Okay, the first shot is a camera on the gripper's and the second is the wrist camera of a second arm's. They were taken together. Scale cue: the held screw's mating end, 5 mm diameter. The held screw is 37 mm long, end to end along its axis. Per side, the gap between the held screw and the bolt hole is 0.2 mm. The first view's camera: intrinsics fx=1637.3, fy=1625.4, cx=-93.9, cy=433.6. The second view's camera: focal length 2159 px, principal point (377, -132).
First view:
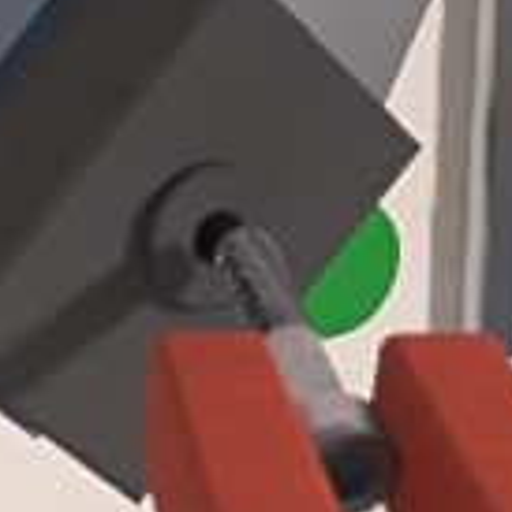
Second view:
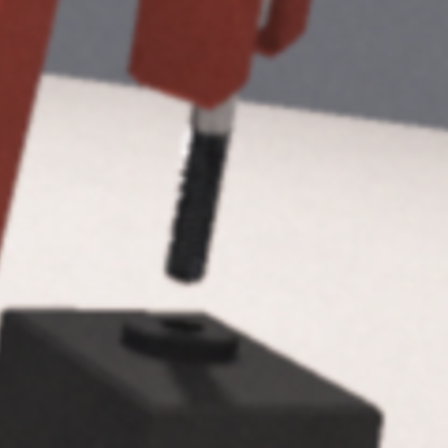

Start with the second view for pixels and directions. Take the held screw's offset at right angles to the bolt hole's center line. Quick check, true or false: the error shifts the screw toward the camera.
True
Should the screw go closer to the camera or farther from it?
Farther
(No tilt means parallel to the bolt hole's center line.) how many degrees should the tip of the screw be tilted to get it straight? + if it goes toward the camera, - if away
+21°
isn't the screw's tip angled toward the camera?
no
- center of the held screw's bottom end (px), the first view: (244, 252)
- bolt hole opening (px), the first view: (219, 239)
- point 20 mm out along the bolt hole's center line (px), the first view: (345, 297)
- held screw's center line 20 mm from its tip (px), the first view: (292, 360)
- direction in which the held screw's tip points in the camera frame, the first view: [0.00, -0.50, 0.87]
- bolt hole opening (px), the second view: (182, 325)
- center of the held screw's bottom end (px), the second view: (184, 274)
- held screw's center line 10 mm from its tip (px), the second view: (198, 195)
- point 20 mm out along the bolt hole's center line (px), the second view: (207, 147)
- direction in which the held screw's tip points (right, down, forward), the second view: [-0.18, 0.92, 0.34]
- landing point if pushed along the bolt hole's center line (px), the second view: (176, 325)
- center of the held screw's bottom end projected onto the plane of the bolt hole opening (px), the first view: (211, 237)
